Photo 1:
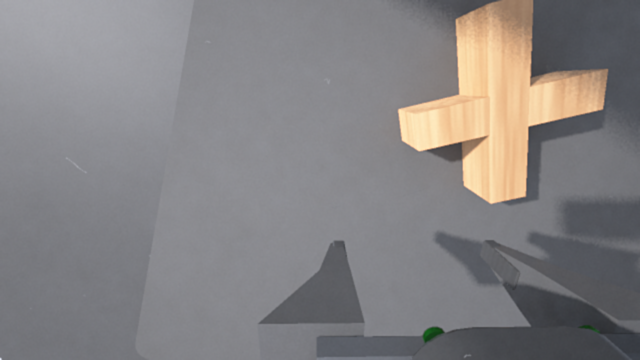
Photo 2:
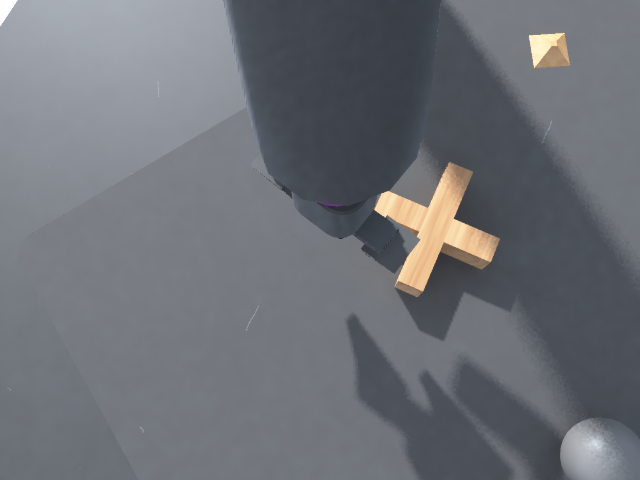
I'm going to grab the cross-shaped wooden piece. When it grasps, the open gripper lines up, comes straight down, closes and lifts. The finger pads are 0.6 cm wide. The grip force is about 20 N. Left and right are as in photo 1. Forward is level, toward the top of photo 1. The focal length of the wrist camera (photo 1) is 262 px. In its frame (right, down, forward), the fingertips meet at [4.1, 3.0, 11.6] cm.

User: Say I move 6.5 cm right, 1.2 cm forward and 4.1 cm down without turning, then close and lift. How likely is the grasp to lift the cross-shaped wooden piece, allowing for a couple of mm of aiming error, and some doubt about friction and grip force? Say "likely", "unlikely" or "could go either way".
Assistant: could go either way
